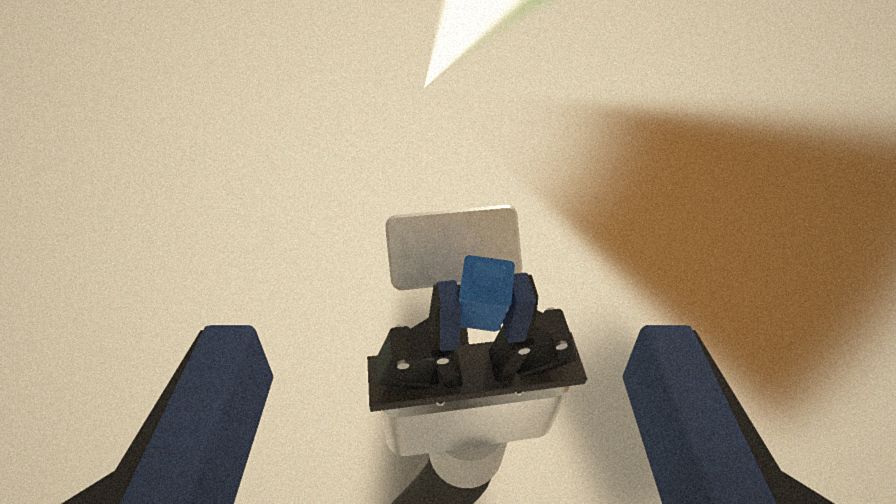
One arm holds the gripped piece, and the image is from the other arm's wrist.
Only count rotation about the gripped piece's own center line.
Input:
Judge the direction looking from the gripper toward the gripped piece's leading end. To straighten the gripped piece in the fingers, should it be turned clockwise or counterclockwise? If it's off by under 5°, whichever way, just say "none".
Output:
Clockwise
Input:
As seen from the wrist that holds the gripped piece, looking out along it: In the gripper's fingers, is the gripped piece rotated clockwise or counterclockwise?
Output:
Counterclockwise
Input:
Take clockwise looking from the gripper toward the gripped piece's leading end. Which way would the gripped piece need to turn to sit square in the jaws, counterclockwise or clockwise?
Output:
Clockwise
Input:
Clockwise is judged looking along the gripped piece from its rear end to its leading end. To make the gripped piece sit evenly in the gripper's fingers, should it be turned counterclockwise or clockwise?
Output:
Clockwise
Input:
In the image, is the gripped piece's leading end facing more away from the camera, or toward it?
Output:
Toward
